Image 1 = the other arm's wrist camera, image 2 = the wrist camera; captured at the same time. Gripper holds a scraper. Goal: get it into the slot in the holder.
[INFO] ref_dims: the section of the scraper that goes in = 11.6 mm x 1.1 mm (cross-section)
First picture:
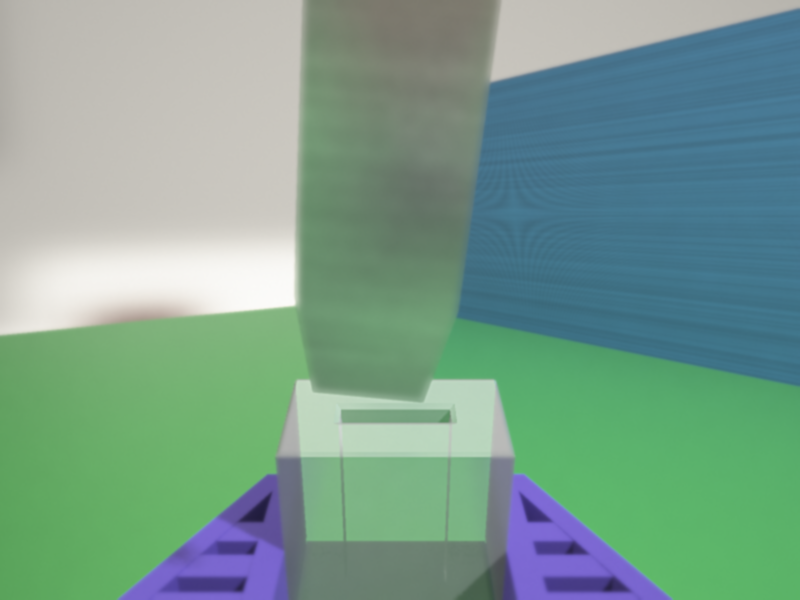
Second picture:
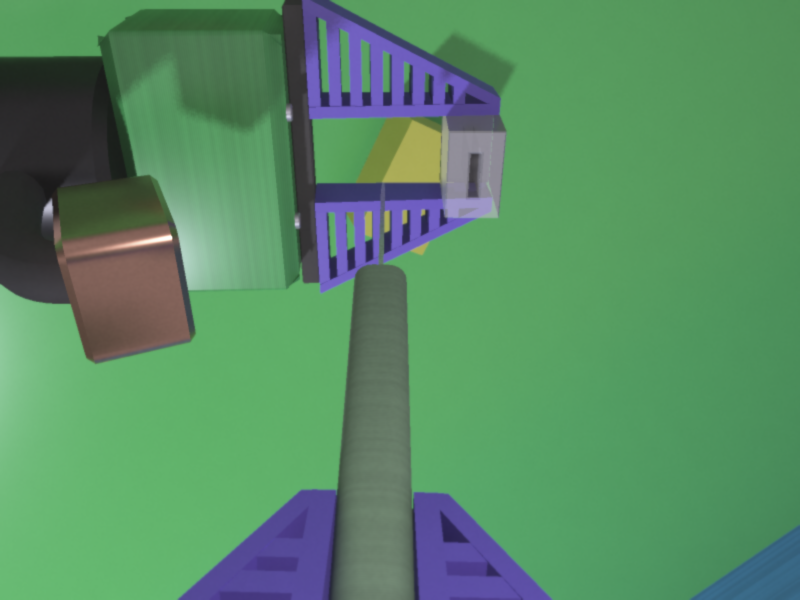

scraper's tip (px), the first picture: [368, 395]
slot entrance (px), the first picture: [395, 412]
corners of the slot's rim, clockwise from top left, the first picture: [340, 405], [450, 405], [452, 420], [338, 420]
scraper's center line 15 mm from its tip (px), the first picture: [384, 206]
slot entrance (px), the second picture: [474, 176]
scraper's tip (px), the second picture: [382, 196]
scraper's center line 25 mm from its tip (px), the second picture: [381, 246]
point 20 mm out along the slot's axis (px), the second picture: [481, 204]
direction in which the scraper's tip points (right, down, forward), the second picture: [0.00, -0.60, 0.80]
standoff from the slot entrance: 19.5 mm
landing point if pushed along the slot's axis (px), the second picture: [384, 169]
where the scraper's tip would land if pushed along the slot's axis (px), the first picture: [372, 583]
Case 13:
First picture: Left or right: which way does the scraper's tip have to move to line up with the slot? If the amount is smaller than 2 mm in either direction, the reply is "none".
right
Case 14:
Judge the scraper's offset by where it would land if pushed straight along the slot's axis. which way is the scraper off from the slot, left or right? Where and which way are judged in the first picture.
left
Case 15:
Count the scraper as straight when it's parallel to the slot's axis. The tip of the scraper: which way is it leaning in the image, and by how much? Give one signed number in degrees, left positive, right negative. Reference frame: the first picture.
5°
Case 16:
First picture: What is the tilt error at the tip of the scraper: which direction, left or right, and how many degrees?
Left, 5°
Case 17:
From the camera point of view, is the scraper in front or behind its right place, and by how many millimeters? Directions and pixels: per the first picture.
In front, 26.5 mm
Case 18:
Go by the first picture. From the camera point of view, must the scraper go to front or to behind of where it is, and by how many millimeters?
To behind, 26.5 mm
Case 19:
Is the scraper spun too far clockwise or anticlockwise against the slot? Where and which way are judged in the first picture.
clockwise
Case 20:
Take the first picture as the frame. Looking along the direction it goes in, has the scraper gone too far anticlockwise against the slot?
No
